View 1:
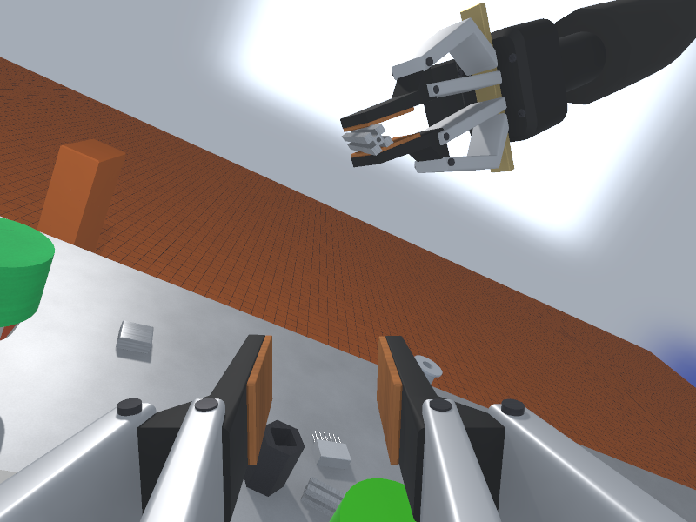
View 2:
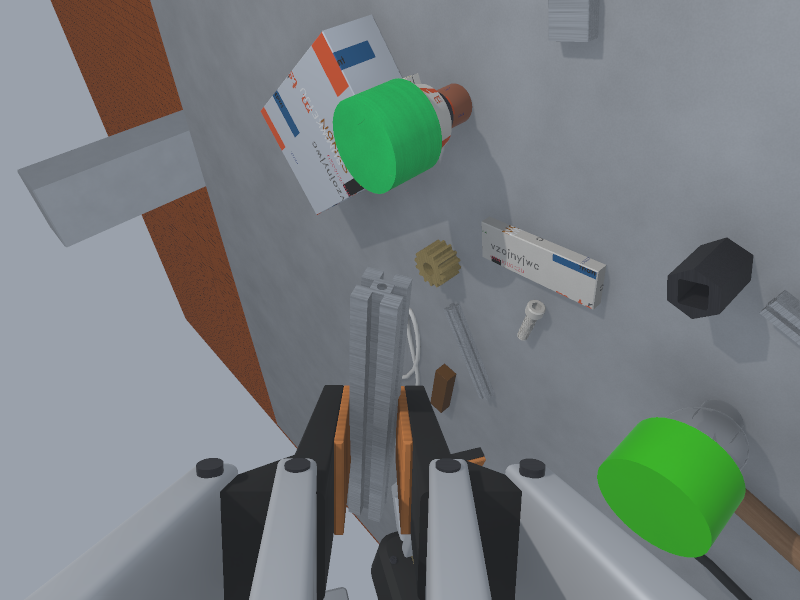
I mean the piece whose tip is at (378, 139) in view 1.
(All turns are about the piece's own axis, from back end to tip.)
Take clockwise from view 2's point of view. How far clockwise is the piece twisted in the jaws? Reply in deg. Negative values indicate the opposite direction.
19.2
